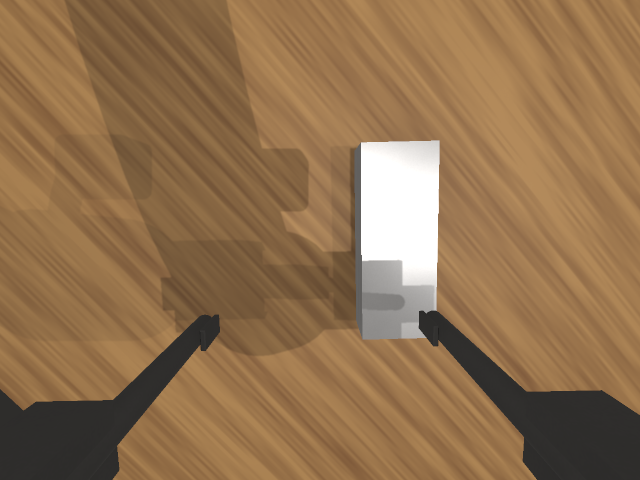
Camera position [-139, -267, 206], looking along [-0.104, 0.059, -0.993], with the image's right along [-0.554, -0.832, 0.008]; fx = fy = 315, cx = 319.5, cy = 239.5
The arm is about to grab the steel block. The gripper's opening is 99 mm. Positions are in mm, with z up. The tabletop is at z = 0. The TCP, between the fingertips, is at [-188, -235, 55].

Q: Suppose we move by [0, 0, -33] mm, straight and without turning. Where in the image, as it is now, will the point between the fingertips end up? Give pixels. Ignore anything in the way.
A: [319, 300]

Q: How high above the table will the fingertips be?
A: 21 mm

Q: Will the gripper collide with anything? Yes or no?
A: Yes

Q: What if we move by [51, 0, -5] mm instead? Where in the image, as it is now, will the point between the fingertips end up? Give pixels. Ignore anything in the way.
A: [262, 235]

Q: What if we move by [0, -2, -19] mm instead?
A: [322, 306]
